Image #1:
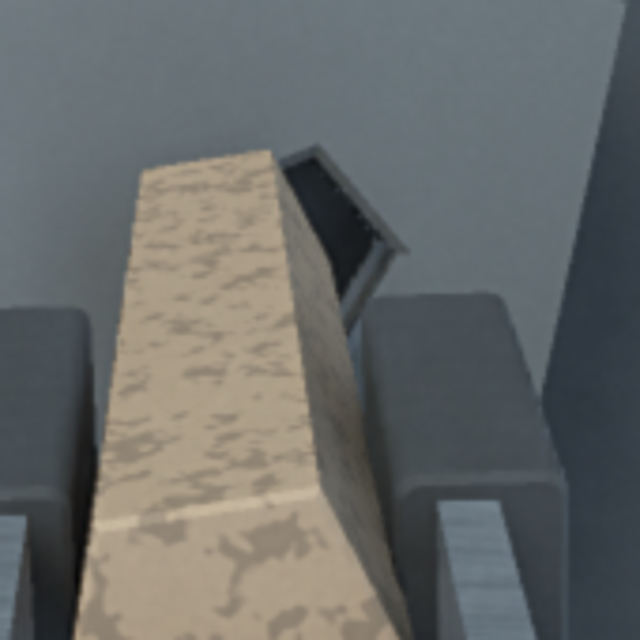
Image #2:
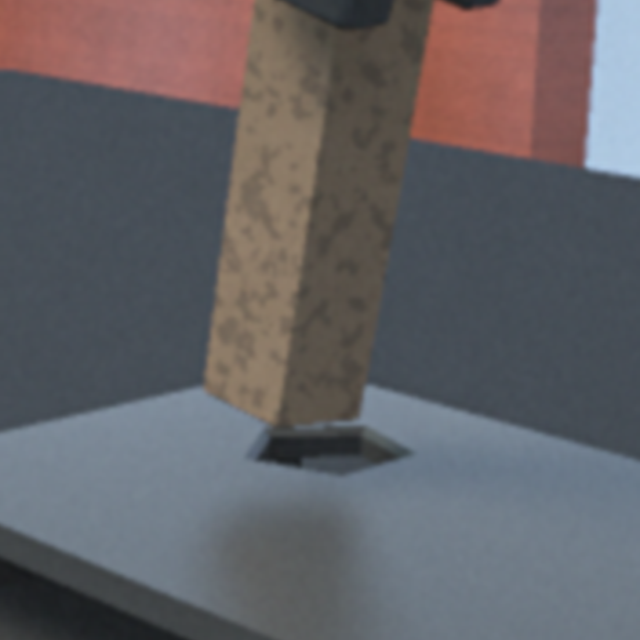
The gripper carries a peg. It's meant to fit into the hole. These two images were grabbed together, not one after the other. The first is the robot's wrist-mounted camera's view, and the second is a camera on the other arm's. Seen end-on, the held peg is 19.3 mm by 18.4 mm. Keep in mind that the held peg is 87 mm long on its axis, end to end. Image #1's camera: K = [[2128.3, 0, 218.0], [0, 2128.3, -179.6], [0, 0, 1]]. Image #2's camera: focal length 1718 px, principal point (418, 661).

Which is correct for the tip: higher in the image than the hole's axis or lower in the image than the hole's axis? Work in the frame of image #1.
Higher
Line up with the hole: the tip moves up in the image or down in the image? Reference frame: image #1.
Down
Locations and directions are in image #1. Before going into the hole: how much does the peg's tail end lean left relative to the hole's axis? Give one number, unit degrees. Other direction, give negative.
1
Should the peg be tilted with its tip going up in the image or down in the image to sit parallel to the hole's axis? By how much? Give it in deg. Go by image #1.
Down, 10°
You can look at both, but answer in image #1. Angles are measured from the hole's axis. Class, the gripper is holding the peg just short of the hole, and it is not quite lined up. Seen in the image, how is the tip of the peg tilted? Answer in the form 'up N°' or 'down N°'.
up 10°
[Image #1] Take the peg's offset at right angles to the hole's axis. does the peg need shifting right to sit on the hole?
yes
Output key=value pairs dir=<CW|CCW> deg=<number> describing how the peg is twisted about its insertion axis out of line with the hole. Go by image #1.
dir=CW deg=13
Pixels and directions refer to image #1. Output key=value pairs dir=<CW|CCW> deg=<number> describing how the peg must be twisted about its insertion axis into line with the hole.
dir=CCW deg=13
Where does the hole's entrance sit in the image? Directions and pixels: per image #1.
(290, 263)
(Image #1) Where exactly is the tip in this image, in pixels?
(220, 245)
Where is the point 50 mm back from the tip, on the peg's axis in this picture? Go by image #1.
(225, 425)
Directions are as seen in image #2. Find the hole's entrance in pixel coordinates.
(326, 447)
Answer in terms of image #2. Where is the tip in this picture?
(283, 398)
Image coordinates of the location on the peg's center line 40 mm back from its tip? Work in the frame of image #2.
(334, 69)
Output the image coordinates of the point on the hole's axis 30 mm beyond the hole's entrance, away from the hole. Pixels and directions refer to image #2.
(330, 210)
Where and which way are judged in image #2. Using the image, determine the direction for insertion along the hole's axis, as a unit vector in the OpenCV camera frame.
[-0.04, 0.91, 0.41]
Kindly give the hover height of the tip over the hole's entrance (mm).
7.7 mm
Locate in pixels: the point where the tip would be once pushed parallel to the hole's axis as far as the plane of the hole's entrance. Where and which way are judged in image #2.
(283, 458)
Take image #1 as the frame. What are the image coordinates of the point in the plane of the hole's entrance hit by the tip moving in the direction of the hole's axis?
(218, 239)
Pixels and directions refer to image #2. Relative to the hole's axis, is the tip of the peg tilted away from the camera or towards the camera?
Away
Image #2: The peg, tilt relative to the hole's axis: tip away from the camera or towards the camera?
Away
